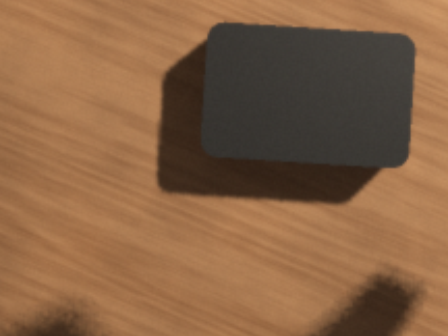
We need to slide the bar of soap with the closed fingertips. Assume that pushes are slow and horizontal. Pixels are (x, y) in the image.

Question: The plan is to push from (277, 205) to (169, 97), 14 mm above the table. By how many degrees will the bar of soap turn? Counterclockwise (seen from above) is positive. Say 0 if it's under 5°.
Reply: -28
